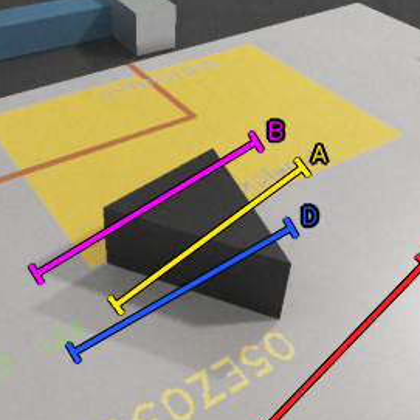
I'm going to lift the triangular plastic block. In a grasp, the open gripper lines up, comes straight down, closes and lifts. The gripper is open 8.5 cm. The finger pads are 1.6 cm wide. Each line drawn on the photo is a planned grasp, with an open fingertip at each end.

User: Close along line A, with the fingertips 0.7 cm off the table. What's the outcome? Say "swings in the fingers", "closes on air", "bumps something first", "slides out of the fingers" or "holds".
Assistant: holds
